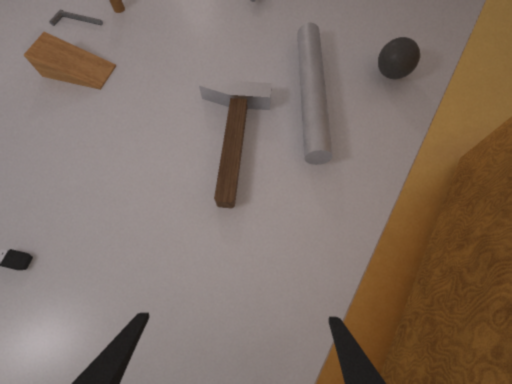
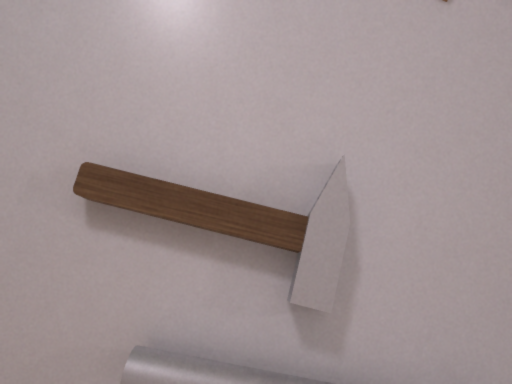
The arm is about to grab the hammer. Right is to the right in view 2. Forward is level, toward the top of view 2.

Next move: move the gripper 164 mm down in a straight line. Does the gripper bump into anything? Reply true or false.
true
